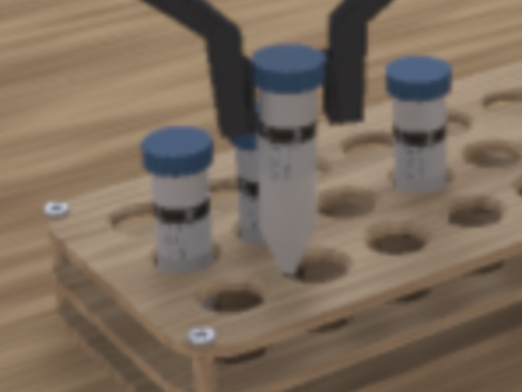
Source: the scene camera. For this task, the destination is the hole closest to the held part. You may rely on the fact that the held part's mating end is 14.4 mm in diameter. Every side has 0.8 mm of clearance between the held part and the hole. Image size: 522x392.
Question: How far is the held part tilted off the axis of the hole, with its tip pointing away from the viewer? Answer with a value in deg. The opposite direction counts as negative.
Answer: -0.4
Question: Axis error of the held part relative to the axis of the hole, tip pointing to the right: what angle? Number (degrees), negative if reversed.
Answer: -2.7
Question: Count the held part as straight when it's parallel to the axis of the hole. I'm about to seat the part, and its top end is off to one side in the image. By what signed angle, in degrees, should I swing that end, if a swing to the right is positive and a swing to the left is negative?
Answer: -2.7°
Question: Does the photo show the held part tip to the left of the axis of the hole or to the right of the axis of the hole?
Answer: Left
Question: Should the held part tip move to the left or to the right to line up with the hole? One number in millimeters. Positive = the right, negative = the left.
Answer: 7.2
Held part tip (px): (288, 270)
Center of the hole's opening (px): (316, 265)
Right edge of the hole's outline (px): (347, 263)
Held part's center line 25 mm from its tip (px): (288, 180)
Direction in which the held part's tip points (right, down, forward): [-0.02, 0.92, 0.39]
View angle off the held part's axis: 61.0°
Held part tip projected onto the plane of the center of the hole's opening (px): (288, 271)
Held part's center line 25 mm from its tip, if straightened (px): (283, 181)
